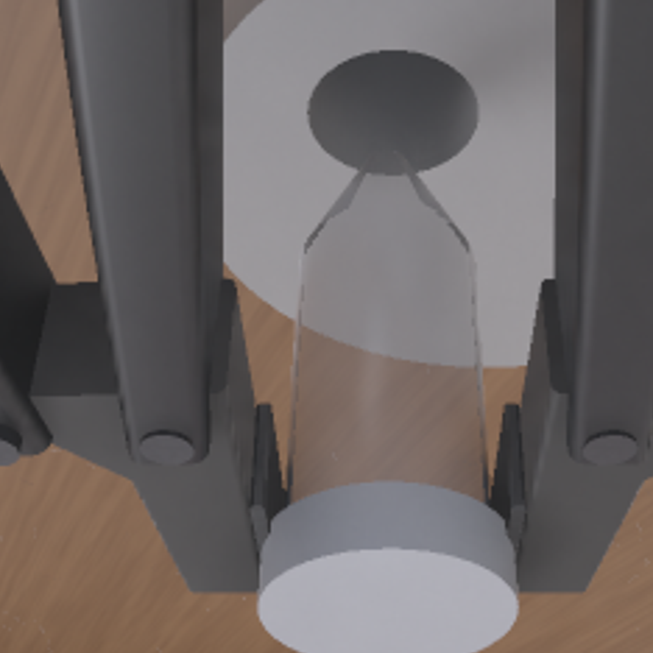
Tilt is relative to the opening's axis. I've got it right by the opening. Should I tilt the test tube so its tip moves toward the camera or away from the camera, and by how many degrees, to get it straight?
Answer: Tip toward the camera, 3°
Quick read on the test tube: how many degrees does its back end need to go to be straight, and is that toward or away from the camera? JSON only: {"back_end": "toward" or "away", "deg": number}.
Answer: {"back_end": "away", "deg": 3}
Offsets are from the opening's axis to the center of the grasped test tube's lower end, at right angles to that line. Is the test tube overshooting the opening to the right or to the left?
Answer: left
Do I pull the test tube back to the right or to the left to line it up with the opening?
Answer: right
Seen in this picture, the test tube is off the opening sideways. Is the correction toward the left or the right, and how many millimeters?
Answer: Toward the right, 1 mm
